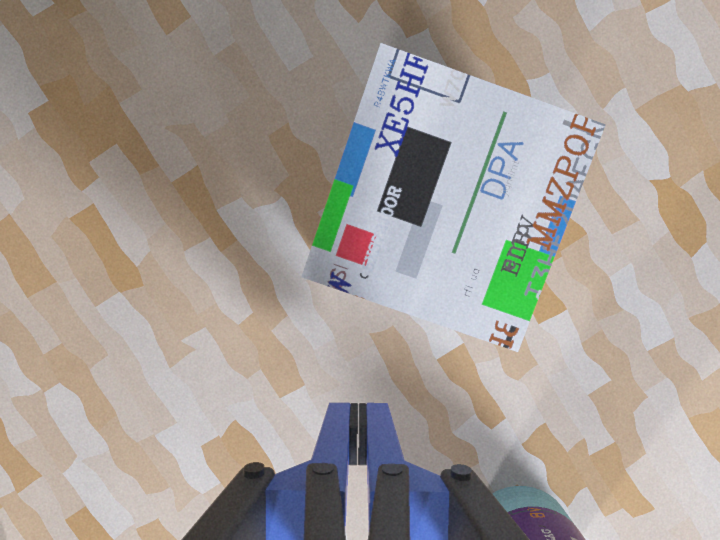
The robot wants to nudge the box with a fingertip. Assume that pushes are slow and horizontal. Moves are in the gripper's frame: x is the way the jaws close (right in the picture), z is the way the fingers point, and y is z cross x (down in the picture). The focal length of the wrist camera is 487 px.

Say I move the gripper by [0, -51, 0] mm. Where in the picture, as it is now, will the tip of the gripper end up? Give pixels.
[359, 261]

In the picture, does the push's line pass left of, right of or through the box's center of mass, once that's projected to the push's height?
Left of it

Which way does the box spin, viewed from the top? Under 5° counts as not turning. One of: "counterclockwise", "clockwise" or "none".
clockwise
